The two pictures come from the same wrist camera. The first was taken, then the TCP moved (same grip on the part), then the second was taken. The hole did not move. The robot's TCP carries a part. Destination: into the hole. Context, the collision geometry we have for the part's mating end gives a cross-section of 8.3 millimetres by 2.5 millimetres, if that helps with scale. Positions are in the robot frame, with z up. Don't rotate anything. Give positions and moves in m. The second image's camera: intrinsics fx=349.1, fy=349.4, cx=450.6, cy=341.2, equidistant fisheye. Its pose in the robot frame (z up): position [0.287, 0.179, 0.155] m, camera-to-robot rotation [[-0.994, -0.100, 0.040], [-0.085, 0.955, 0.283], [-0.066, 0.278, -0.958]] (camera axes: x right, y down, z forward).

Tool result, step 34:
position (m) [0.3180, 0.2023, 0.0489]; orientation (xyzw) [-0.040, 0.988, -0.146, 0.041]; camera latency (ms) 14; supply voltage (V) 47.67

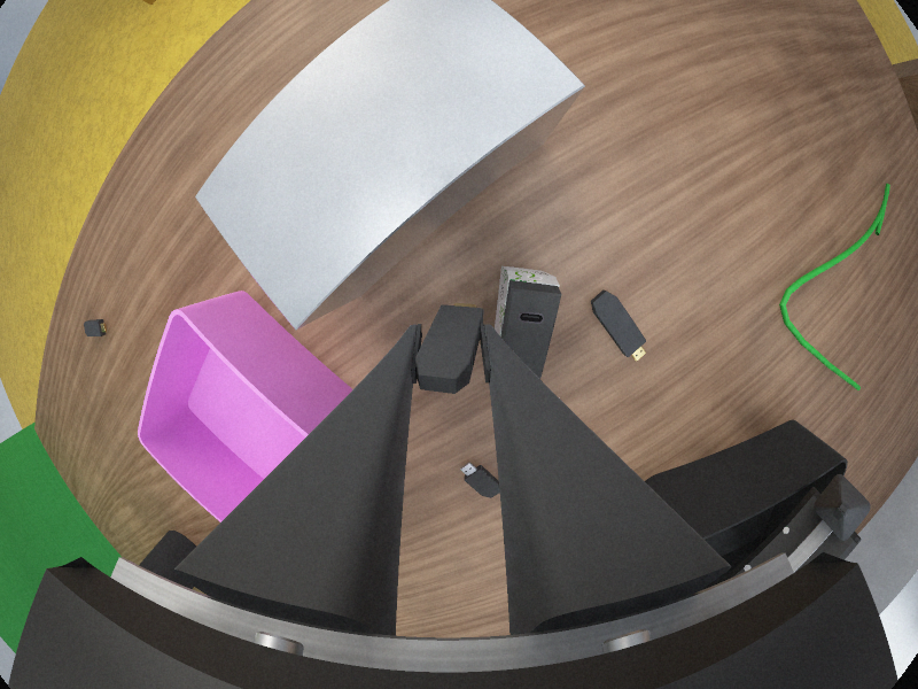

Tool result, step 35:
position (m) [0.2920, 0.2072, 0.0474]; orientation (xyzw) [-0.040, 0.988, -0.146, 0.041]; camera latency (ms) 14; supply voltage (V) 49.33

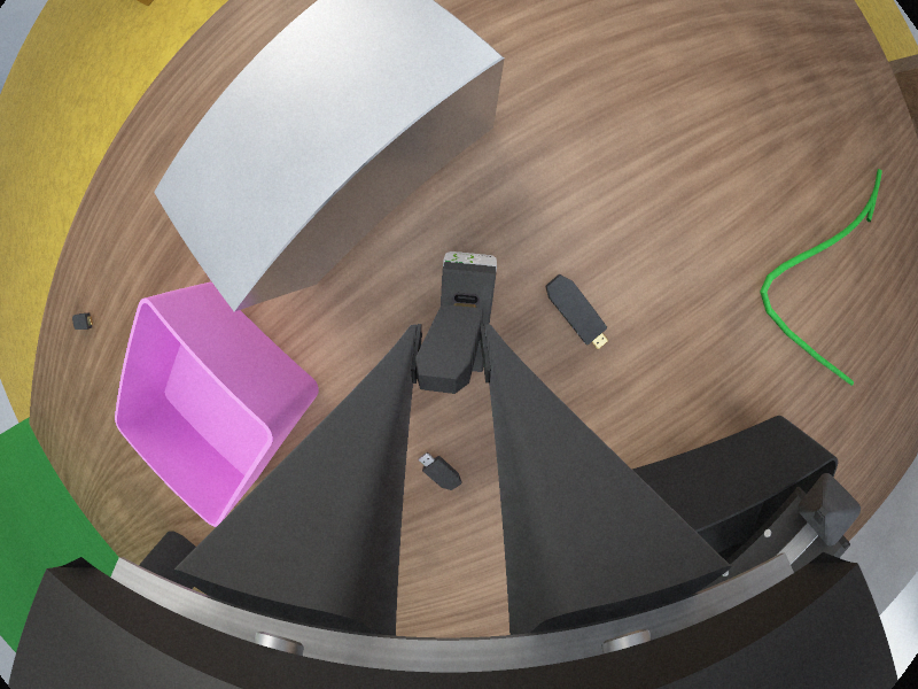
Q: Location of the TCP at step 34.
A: [0.3180, 0.2023, 0.0489]

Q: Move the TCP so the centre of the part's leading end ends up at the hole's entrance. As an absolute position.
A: [0.2920, 0.2058, 0.0391]
